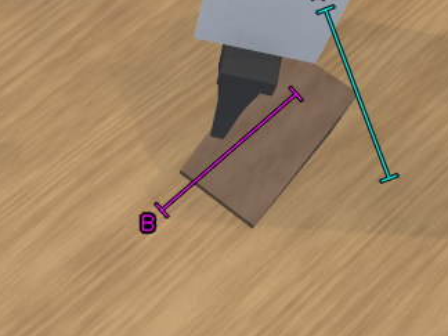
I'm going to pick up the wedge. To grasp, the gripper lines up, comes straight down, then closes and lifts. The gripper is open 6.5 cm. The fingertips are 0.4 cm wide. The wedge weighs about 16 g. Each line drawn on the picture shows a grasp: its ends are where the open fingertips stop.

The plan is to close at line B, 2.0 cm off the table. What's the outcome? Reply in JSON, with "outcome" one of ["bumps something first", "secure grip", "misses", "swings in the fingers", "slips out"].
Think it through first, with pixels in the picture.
Open fingertips: (161, 210) and (295, 93)
Way in: a finger hits the wedge at (310, 66).
Answer: {"outcome": "bumps something first"}
